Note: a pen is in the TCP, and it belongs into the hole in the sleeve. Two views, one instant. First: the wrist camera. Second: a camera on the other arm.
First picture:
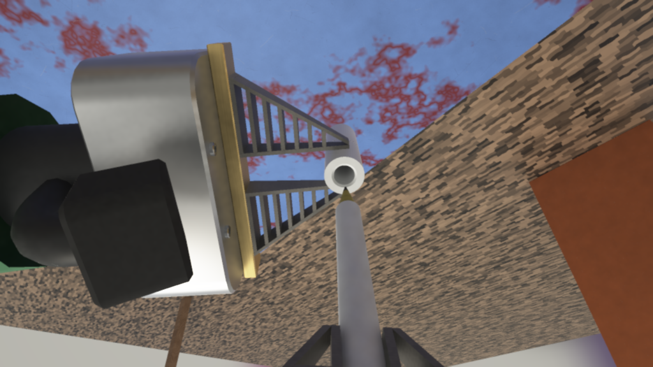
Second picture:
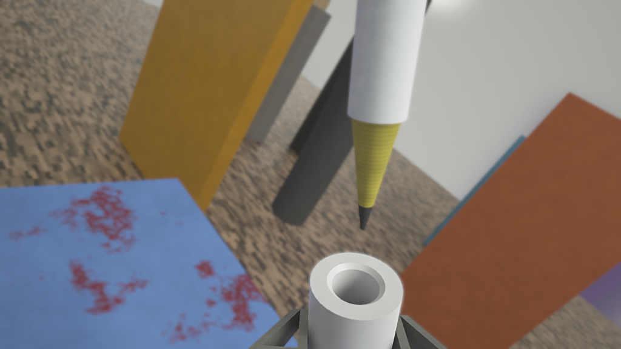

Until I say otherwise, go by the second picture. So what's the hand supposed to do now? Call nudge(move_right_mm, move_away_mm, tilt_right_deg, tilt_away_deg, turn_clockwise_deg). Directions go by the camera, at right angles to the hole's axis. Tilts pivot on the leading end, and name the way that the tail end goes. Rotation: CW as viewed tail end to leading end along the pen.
nudge(0.0, 0.0, 0, 0, 0)
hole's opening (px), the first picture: (344, 175)
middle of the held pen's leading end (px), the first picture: (345, 187)
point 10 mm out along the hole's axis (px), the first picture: (345, 186)
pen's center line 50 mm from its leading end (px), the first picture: (353, 273)
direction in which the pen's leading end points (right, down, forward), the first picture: [0.02, -0.40, 0.92]
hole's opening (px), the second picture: (355, 282)
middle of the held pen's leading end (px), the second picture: (362, 228)
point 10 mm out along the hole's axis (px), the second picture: (361, 235)
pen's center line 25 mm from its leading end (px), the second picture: (382, 66)
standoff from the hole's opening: 11.4 mm
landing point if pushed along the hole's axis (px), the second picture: (355, 282)
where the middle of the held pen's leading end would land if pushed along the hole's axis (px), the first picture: (344, 175)
